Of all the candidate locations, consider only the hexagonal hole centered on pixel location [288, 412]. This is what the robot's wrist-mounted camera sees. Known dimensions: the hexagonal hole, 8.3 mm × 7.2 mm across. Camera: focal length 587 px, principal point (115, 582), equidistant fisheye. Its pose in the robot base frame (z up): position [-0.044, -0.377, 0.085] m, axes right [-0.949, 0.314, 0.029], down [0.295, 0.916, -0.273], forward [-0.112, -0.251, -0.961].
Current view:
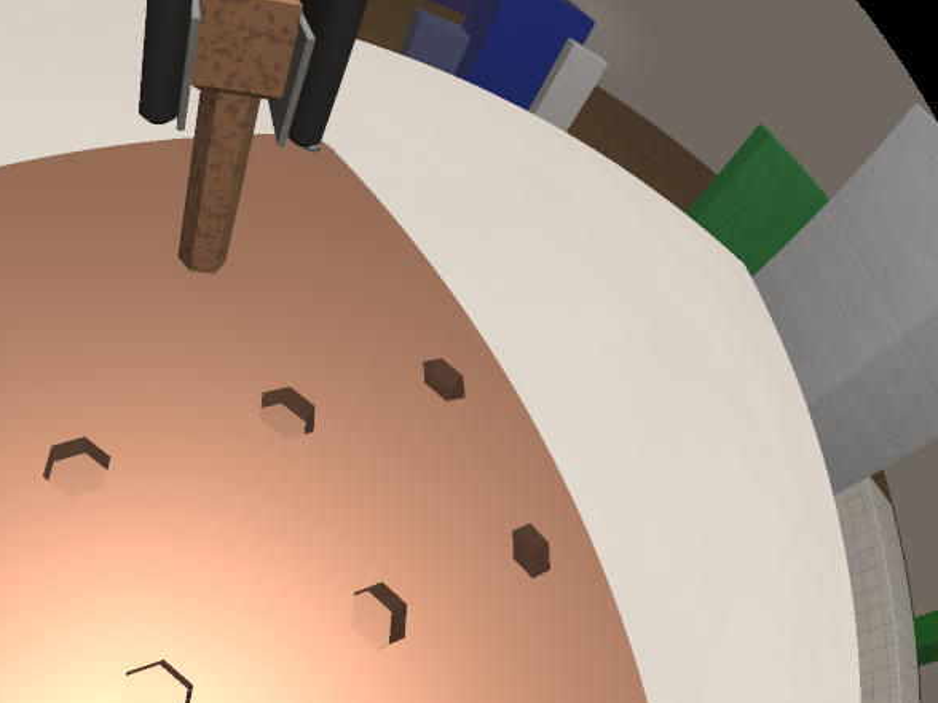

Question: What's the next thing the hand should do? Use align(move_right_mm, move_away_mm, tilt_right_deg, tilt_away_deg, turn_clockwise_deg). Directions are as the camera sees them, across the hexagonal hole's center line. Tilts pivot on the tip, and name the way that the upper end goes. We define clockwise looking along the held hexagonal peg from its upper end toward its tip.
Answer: align(17.8, -22.4, 1, -2, -23)
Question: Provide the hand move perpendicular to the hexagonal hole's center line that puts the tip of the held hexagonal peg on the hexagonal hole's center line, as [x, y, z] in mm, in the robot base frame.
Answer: [-0.3, 28.6, 0.0]
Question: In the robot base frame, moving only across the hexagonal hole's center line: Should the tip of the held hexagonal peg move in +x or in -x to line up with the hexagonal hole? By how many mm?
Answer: -x, 0.3 mm
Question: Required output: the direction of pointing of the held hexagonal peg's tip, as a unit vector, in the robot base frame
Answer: [0.00, 0.04, -1.00]
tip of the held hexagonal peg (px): (201, 259)
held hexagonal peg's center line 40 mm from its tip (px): (245, 7)
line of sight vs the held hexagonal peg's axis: 50°
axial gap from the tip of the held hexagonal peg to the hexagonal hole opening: 0.3 mm
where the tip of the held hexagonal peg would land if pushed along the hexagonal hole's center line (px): (201, 260)
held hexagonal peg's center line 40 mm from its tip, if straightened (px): (250, 12)
